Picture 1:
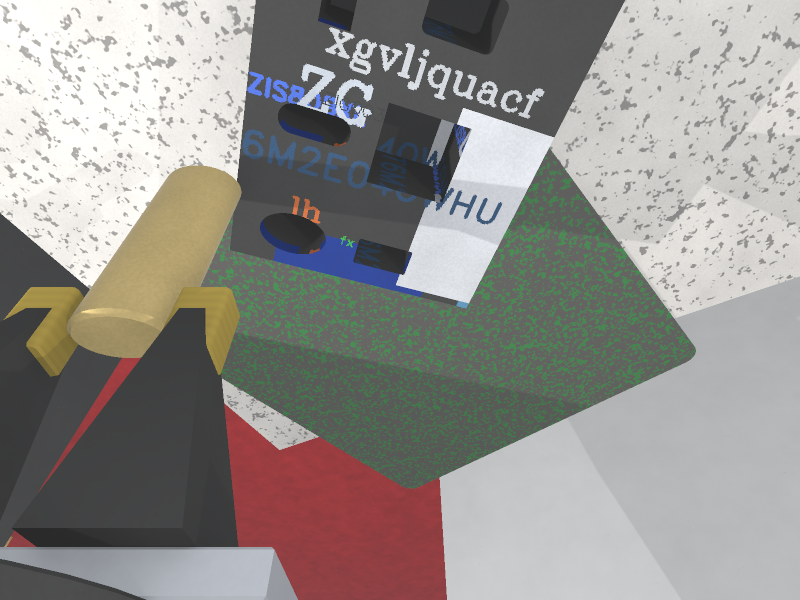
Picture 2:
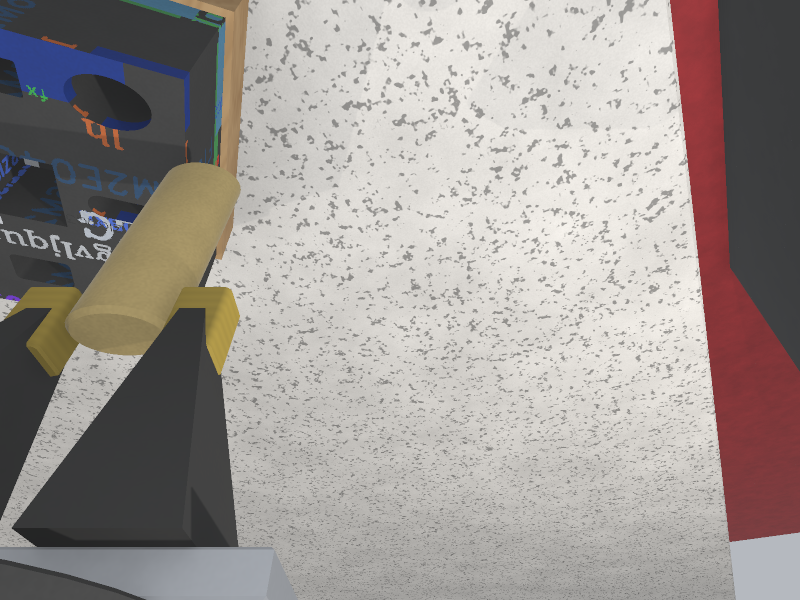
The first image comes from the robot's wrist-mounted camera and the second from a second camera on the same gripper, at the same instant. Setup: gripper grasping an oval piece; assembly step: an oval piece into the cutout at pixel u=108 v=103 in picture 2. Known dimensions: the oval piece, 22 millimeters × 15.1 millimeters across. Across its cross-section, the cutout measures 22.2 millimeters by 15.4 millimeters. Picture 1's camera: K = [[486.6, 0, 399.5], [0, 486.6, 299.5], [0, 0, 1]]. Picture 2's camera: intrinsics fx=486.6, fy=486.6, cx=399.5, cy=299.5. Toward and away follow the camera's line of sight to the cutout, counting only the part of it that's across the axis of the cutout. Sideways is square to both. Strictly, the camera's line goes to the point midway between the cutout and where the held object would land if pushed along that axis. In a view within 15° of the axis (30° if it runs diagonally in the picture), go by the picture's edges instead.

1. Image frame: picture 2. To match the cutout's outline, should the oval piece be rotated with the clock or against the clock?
with
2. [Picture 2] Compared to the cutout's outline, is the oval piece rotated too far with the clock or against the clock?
against
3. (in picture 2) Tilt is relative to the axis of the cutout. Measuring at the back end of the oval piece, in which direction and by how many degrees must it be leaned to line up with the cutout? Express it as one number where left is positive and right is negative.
-3°
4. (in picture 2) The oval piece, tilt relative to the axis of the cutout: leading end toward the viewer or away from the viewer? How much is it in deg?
3° away
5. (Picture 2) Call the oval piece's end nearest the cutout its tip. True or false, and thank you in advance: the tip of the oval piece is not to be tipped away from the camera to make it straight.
True
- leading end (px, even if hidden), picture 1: [205, 186]
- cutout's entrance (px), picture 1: [293, 234]
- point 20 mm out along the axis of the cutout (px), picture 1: [281, 268]
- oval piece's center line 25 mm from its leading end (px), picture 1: [177, 236]
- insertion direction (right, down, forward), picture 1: [0.01, -0.63, 0.78]
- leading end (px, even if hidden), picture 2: [204, 184]
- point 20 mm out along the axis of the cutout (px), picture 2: [76, 141]
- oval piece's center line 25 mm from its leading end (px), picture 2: [175, 233]
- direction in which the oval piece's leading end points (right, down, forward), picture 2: [0.00, -0.69, 0.73]
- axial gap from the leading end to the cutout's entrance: 7.6 mm
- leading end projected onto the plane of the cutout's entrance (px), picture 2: [210, 169]
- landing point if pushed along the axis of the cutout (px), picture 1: [212, 175]
